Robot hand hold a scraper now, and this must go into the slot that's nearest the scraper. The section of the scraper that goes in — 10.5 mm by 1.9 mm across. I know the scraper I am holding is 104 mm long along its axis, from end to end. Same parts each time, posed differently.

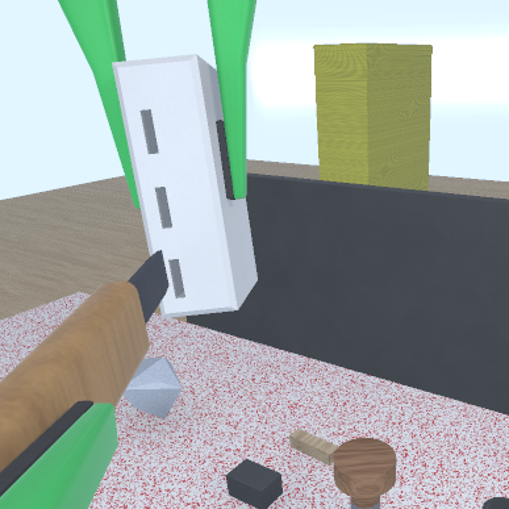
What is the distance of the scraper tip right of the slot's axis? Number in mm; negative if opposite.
-0.5
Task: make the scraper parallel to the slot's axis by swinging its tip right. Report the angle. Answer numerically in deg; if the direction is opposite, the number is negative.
4
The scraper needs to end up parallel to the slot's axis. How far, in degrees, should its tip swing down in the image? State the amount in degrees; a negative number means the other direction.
5
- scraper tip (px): [163, 268]
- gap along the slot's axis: 9.9 mm

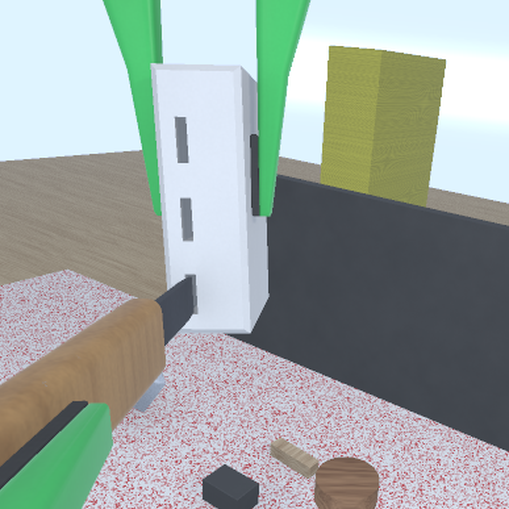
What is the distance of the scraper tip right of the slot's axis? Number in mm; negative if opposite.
0.0
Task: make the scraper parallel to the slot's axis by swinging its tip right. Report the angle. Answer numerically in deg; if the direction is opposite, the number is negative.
0
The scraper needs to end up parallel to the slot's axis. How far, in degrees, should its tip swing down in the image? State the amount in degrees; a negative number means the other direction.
0
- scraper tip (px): [191, 294]
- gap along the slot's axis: 0.3 mm
